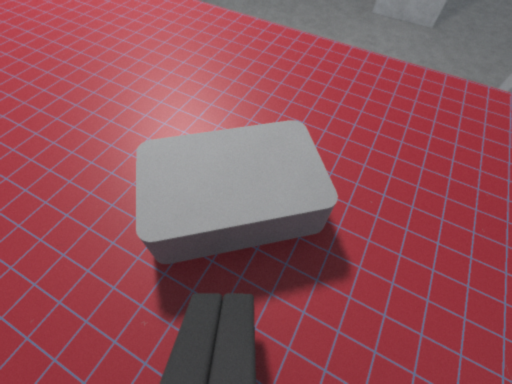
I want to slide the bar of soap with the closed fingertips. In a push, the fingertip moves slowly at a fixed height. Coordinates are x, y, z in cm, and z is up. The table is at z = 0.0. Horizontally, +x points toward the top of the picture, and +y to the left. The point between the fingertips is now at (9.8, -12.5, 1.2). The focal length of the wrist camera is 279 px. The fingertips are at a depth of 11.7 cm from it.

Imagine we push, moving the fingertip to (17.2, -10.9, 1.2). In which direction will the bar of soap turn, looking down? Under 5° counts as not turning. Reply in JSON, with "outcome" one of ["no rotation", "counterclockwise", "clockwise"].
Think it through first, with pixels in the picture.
The push goes from (223, 306) to (203, 167).
In the picture, it goes mostly up.
The center of mass is at (233, 187).
The push's line passes left of the center of mass.
Pushing up, left of the center of mass, turns it clockwise.
Answer: {"outcome": "clockwise"}

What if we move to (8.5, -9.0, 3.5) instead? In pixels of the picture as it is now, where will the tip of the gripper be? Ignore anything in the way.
(105, 335)
